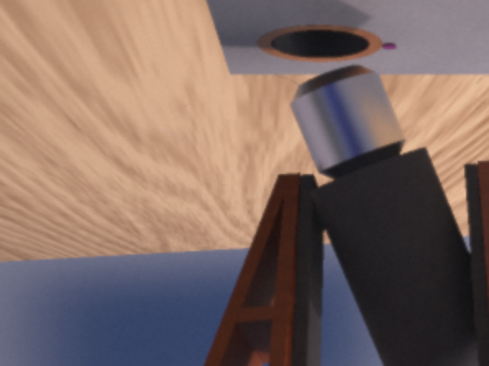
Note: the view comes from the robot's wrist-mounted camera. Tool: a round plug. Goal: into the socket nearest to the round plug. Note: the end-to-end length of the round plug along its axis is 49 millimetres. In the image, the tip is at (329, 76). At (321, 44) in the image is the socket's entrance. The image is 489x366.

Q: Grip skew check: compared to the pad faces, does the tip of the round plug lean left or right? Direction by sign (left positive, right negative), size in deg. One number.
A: 18
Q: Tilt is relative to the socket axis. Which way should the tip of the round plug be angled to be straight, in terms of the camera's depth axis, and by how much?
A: Away from the camera, 6°
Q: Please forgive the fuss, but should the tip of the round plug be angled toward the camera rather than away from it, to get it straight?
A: No
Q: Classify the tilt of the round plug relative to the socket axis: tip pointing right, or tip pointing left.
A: Left
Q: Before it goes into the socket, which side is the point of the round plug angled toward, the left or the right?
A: It's angled toward the left.
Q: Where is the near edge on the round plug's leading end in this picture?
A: (330, 70)
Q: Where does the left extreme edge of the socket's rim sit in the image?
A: (271, 44)
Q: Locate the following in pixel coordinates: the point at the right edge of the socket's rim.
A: (369, 44)
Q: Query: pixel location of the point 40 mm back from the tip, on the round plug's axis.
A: (438, 335)
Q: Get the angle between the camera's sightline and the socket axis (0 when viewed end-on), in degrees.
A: 72°
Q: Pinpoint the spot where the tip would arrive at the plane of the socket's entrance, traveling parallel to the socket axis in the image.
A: (327, 42)
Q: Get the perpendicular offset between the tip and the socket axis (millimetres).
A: 1.3 mm
